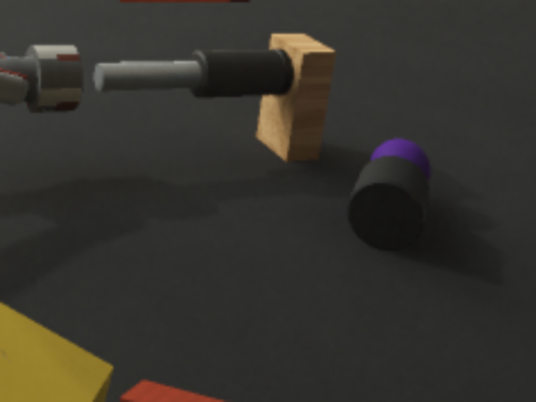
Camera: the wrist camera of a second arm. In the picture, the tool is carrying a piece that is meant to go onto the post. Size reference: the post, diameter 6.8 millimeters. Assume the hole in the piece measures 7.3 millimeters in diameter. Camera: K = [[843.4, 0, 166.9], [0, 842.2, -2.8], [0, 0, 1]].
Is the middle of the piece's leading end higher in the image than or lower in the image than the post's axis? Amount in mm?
0.0 mm
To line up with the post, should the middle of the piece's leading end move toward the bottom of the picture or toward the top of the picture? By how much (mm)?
0.0 mm
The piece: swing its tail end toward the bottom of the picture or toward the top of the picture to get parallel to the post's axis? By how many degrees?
0°
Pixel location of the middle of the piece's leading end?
(72, 77)
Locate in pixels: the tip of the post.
(98, 77)
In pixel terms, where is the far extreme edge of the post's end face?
(94, 77)
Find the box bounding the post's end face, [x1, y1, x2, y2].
[94, 63, 103, 91]
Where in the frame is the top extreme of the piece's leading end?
(72, 45)
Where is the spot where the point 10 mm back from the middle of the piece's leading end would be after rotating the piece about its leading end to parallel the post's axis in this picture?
(31, 79)
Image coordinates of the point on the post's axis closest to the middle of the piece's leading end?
(72, 77)
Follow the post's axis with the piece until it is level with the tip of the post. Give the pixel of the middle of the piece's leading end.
(98, 77)
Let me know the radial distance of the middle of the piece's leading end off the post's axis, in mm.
0.0
